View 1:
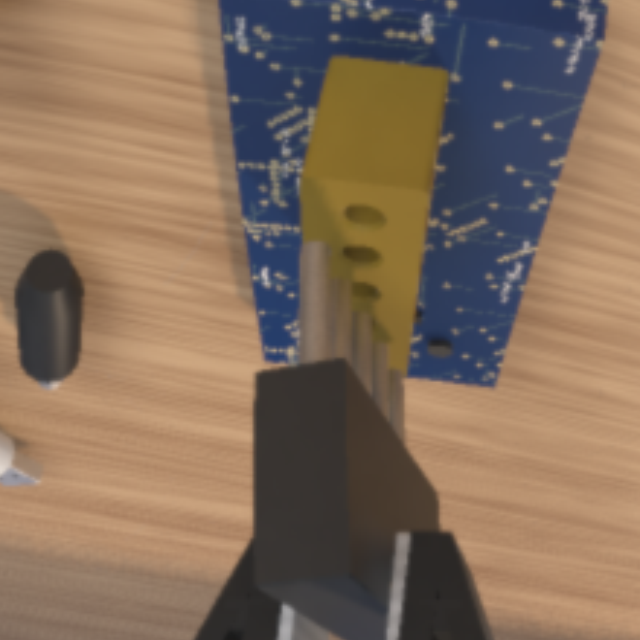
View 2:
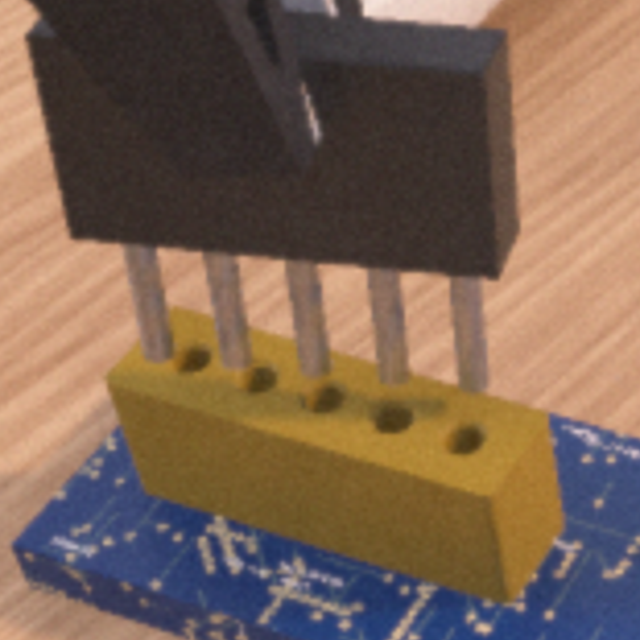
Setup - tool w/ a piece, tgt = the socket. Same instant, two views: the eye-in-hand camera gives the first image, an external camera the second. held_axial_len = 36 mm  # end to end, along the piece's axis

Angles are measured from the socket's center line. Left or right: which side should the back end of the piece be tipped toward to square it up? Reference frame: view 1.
Left

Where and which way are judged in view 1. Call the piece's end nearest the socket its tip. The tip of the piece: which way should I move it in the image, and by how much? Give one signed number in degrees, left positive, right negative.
-8.6°

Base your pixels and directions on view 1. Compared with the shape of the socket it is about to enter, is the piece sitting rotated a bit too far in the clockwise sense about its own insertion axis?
No

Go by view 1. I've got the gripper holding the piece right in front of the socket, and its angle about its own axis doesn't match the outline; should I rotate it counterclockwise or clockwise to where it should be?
Rotate it 16.0° clockwise.
